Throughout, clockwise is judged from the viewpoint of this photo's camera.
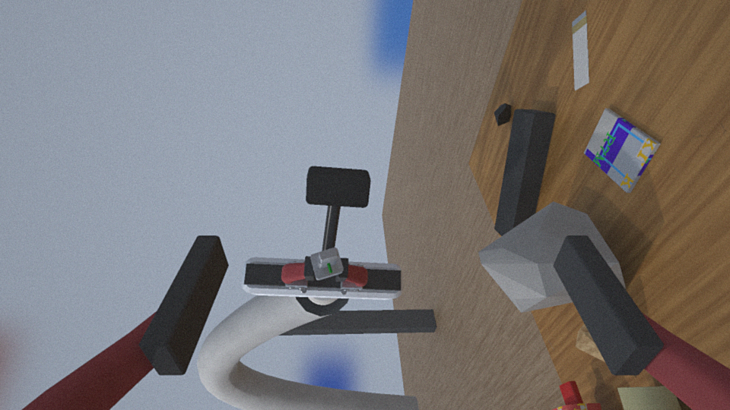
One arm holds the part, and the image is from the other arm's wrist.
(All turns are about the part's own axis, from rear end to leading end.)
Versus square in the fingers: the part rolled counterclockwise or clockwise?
Counterclockwise
